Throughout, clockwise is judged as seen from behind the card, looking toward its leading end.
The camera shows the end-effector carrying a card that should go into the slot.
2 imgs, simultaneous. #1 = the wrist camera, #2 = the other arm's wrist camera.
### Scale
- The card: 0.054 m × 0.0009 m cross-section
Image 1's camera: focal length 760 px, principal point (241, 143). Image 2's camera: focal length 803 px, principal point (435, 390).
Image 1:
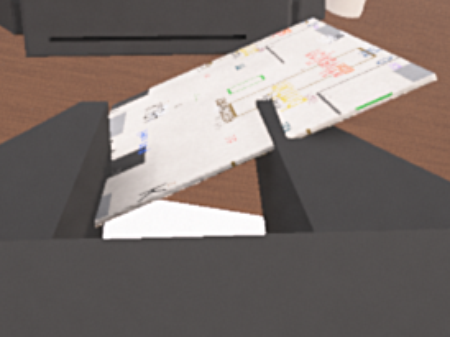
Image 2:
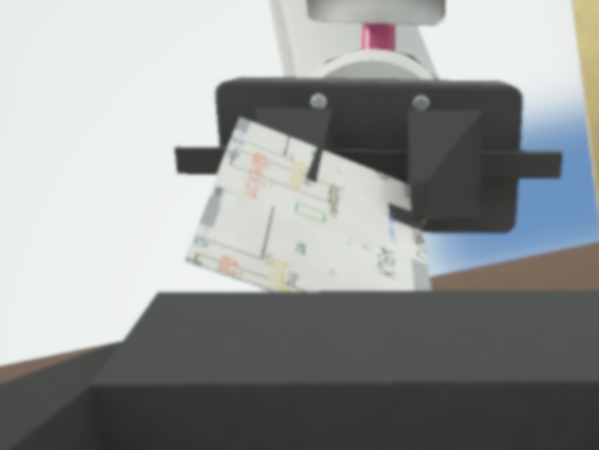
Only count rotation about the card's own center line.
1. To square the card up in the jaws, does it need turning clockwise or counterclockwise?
Clockwise
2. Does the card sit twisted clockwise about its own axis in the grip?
No
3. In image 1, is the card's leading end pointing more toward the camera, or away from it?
Away
